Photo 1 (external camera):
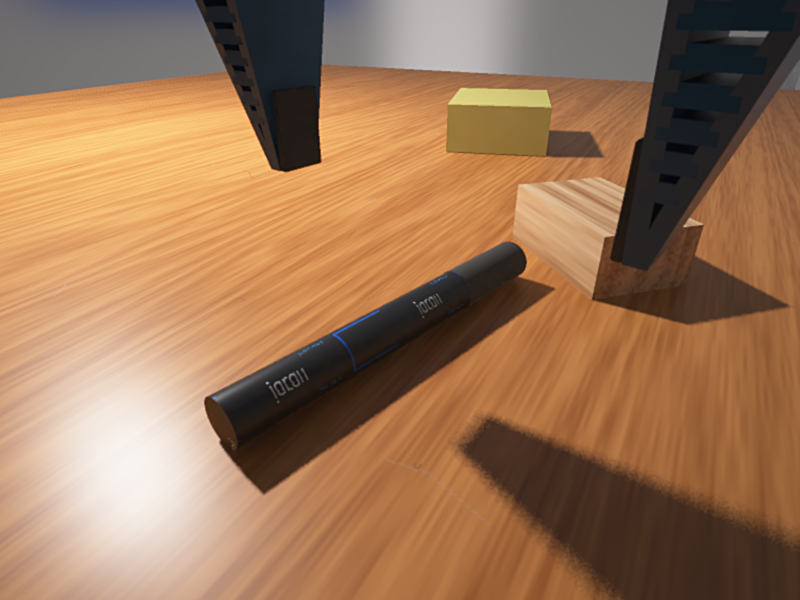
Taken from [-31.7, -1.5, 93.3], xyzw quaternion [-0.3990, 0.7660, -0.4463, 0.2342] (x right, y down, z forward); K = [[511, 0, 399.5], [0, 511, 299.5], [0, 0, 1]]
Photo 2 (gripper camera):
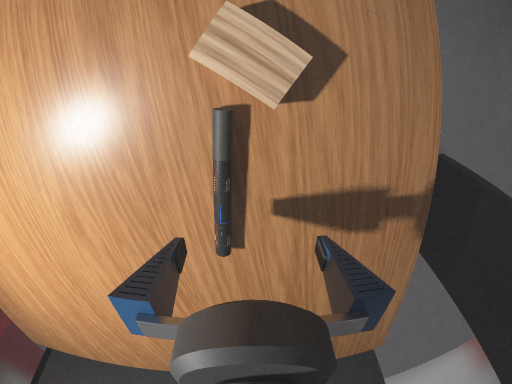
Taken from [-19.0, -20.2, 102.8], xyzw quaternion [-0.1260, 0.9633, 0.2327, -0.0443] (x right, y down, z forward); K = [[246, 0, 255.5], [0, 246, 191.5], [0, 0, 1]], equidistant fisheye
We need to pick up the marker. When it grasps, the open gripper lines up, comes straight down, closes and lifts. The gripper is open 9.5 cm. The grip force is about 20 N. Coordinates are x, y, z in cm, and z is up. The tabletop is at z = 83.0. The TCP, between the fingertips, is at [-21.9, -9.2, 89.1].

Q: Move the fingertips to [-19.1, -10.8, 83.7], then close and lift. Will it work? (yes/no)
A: yes

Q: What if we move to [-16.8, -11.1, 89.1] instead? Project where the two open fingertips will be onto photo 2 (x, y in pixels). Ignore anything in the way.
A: [121, 207] and [255, 207]

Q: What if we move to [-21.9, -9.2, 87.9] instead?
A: [189, 234] and [312, 232]

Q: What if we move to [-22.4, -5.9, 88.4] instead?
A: [190, 269] and [303, 268]

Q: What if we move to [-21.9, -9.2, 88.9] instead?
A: [186, 242] and [314, 240]
